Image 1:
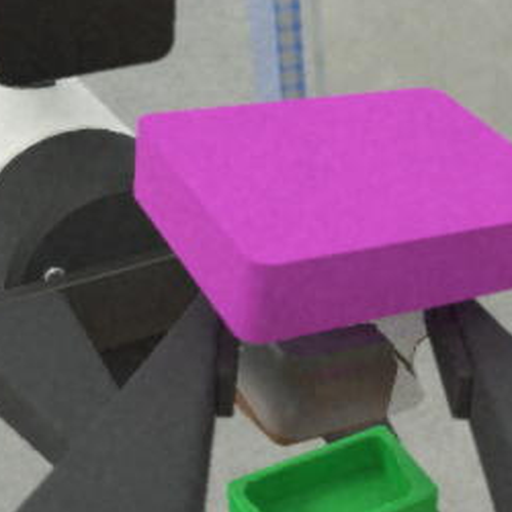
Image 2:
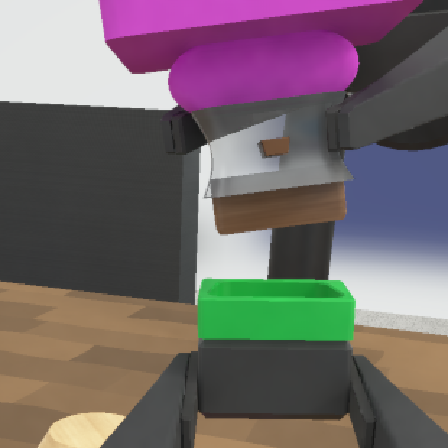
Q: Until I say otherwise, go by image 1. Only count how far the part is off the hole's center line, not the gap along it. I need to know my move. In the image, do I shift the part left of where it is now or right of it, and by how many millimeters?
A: Right of it, 2 mm

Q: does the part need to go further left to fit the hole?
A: no

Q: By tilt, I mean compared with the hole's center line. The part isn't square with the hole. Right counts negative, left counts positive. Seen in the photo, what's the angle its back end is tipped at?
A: -9°

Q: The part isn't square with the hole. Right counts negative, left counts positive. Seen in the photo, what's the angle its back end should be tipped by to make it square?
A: 9°

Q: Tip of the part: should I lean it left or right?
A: Right.

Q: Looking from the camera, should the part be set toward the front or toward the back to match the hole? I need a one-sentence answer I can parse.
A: It should be set toward the front.
